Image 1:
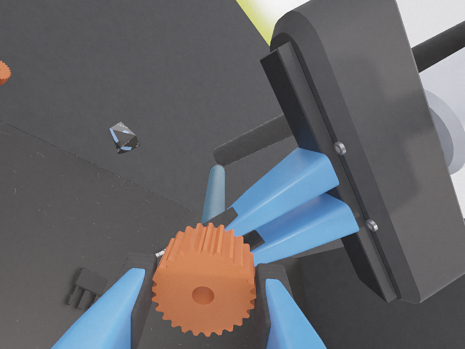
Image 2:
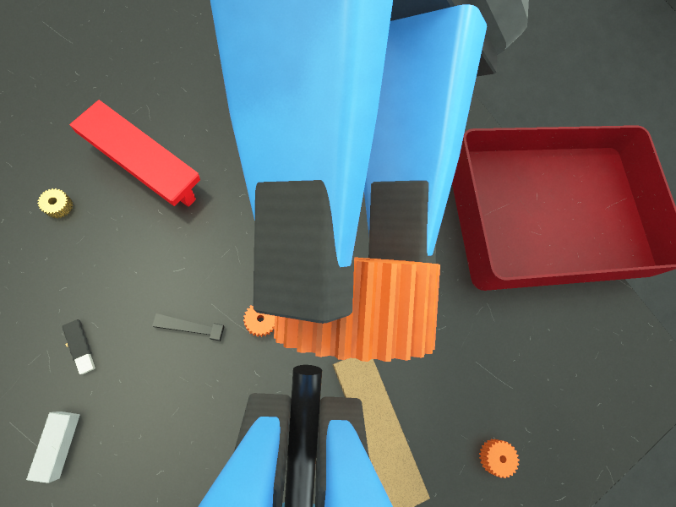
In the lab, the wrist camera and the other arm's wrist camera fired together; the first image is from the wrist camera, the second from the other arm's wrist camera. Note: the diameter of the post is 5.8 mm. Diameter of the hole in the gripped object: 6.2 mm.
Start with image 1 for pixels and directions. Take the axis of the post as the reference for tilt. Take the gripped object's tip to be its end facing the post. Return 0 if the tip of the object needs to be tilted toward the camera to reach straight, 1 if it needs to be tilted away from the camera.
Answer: 1
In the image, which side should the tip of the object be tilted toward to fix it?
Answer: Left
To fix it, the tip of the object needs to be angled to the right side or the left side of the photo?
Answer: It needs to be angled to the left side.
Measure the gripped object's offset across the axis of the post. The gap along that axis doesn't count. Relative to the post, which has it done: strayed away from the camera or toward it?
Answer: toward
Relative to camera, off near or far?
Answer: Near
